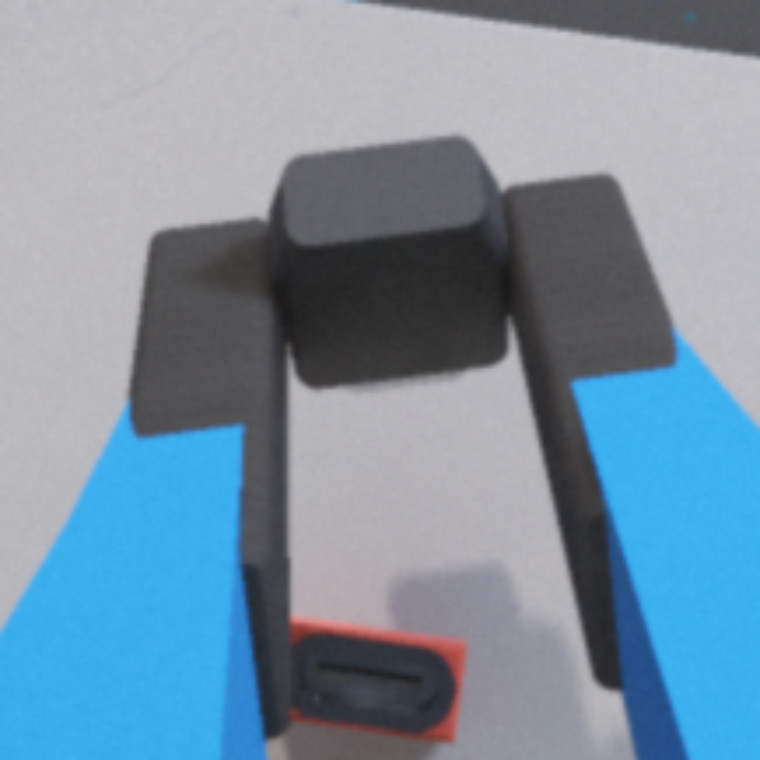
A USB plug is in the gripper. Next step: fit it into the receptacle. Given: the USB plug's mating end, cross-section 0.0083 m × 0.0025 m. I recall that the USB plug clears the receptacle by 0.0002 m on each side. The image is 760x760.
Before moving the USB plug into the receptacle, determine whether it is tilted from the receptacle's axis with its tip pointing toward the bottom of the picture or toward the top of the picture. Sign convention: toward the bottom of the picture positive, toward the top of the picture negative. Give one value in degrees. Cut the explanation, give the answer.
+16
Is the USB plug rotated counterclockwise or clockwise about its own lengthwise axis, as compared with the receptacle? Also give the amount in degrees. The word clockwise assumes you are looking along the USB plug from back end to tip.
15° counterclockwise
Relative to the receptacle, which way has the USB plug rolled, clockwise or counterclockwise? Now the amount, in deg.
15° counterclockwise
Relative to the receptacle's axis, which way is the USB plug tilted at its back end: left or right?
left
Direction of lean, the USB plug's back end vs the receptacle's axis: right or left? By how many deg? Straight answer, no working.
2° left
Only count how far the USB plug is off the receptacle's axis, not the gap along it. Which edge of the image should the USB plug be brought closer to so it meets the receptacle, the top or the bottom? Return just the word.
bottom
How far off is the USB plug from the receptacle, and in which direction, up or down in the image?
19 mm up
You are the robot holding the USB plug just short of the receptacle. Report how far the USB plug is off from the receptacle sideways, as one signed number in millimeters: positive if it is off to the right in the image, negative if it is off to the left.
+2 mm
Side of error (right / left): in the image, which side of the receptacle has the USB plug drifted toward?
Right
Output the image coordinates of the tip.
(404, 369)
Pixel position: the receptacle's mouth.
(368, 682)
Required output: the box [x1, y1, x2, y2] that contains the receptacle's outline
[298, 651, 437, 713]
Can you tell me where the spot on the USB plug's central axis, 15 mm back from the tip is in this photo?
(393, 281)
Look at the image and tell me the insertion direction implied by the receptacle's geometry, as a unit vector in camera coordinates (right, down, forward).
[-0.03, 0.28, 0.96]
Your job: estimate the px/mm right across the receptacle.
16.3
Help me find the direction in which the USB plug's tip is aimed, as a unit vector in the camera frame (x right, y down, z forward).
[0.01, 0.54, 0.84]
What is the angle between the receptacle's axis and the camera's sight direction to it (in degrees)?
3
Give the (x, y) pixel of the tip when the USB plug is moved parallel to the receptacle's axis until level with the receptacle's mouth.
(404, 370)
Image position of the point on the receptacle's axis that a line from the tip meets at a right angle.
(367, 683)
